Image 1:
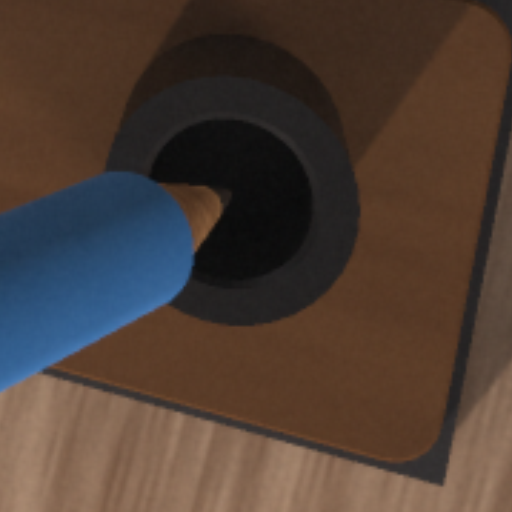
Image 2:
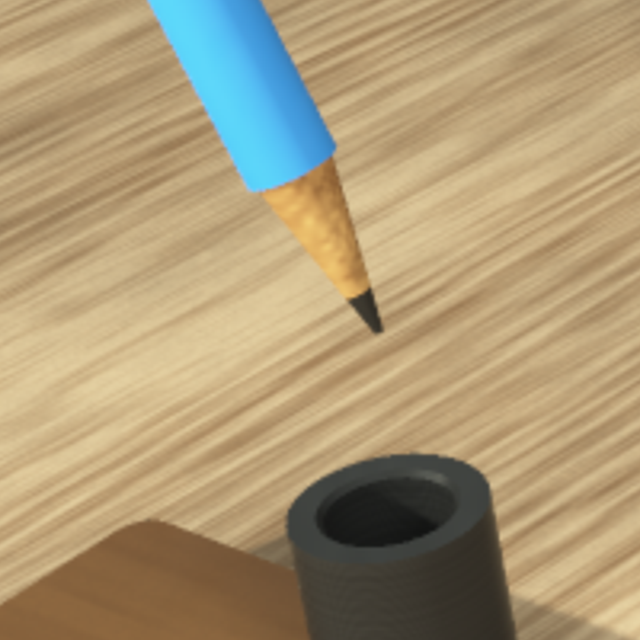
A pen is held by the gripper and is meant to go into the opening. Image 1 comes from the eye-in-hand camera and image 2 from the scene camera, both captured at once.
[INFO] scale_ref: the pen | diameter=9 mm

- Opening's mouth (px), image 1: [229, 200]
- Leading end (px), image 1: [226, 194]
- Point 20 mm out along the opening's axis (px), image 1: [226, 252]
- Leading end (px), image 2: [379, 332]
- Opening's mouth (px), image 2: [388, 507]
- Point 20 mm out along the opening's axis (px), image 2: [353, 327]
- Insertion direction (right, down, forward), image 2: [0.06, 0.86, 0.50]
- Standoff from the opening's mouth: 17 mm
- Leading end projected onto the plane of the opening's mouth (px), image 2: [409, 488]
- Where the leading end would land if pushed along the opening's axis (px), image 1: [228, 154]

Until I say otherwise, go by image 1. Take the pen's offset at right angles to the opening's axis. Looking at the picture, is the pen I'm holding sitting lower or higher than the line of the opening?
higher

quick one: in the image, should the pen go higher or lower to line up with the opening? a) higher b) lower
b

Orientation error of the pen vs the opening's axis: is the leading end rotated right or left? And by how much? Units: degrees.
Right, 19.8°

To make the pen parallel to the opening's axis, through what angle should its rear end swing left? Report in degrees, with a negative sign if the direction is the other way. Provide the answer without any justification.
-19.8

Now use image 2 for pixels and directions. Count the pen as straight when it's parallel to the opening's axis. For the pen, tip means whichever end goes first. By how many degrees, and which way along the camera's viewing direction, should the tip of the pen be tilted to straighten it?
11.9° away from the camera

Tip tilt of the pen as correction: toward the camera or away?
As correction, the tip should be tilted 11.9° away from the camera.
